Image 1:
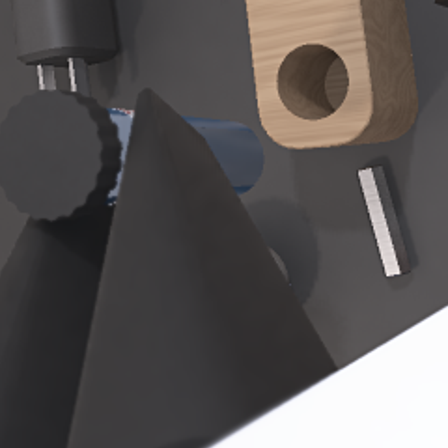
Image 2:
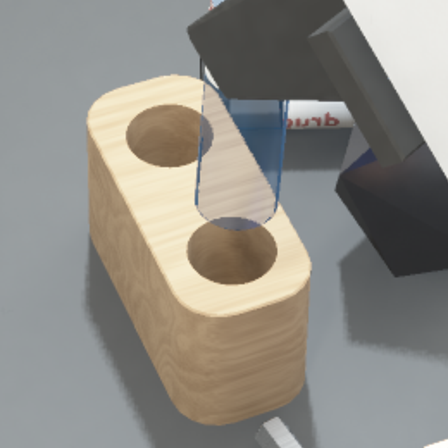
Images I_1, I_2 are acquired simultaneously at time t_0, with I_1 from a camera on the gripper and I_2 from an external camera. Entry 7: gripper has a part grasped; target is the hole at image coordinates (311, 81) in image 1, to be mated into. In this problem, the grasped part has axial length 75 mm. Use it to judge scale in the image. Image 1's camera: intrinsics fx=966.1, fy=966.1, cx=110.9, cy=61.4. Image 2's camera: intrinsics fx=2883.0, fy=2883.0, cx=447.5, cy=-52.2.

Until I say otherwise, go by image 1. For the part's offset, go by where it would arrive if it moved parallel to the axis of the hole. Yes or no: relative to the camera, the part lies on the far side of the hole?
Yes
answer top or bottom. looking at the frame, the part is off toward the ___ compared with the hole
bottom
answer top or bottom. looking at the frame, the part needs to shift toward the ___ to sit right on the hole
top
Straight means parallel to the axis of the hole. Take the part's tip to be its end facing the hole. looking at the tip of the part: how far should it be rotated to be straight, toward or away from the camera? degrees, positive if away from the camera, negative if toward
-4°
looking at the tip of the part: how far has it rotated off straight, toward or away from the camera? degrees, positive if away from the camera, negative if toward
+4°
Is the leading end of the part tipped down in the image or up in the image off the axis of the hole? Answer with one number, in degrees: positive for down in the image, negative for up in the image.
3
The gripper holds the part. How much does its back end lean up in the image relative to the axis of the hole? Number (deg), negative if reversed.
3
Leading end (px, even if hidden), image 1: [230, 158]
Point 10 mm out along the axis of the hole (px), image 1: [296, 80]
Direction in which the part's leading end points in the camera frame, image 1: [0.51, 0.09, 0.86]
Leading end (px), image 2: [235, 203]
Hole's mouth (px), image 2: [231, 250]
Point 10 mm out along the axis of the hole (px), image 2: [232, 219]
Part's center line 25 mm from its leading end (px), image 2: [244, 113]
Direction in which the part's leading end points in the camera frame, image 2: [-0.11, 0.78, 0.62]
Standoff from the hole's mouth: 36 mm
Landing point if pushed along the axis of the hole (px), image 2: [232, 318]
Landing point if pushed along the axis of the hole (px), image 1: [294, 153]
